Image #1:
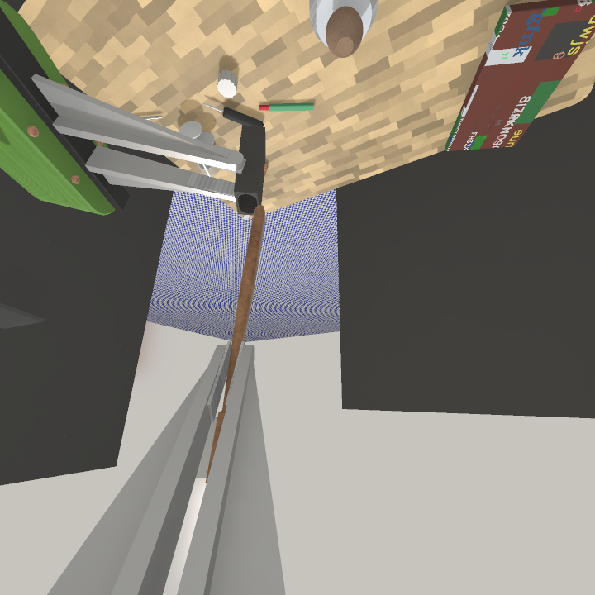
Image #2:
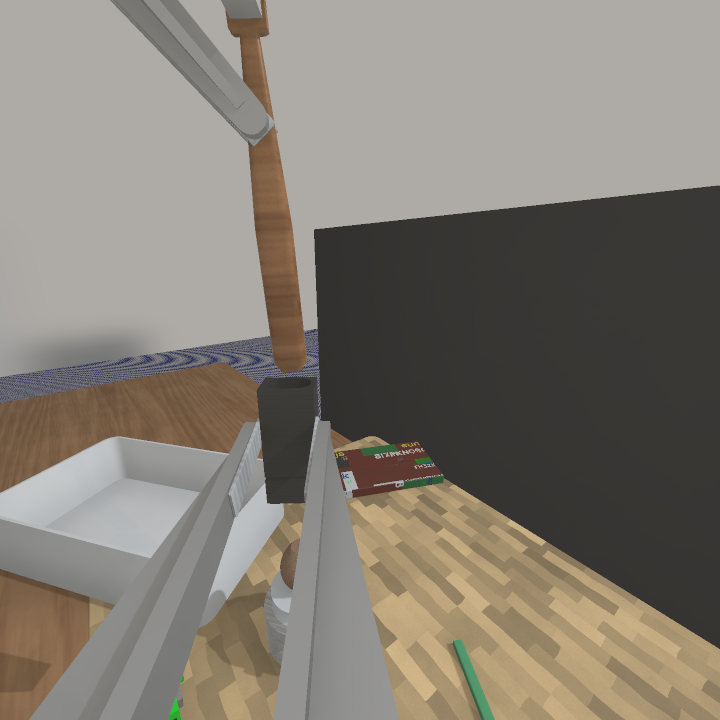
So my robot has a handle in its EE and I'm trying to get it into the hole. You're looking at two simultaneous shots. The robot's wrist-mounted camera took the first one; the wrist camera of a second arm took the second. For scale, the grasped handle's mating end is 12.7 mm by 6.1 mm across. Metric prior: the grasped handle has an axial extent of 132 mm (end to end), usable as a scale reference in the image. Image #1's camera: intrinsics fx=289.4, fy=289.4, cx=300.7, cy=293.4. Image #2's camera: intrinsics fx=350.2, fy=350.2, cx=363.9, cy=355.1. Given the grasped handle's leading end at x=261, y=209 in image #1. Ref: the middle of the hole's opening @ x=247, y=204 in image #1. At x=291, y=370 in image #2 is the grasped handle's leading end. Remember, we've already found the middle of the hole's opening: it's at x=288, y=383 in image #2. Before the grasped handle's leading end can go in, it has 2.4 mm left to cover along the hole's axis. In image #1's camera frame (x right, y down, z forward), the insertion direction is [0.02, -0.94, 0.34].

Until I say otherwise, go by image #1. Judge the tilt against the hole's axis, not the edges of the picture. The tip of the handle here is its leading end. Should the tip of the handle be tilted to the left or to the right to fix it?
The tip should be tilted to the left.

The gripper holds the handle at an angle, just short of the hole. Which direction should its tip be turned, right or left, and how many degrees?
Left, 4 degrees

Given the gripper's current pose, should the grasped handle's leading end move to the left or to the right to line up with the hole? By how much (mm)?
Left, 7.5 mm

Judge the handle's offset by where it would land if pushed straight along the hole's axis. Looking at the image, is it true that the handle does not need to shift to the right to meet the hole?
Yes

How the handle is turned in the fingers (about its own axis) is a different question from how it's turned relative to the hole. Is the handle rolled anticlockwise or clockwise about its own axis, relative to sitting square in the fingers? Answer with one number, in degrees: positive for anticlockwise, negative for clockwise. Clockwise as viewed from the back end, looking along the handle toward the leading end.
-2

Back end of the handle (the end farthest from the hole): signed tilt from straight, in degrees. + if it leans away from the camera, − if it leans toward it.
-2°

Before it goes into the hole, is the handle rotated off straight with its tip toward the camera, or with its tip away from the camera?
It's rotated with its tip away from the camera.
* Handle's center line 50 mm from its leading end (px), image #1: x=247, y=289
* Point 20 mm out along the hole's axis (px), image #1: x=244, y=235
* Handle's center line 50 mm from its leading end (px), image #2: x=275, y=237
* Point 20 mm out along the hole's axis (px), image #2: x=284, y=331
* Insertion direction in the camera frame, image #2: [0.00, 0.96, 0.28]
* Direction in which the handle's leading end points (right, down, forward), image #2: [0.05, 0.94, 0.34]
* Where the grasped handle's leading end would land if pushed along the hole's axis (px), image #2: x=292, y=376
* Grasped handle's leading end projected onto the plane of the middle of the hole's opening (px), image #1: x=261, y=205
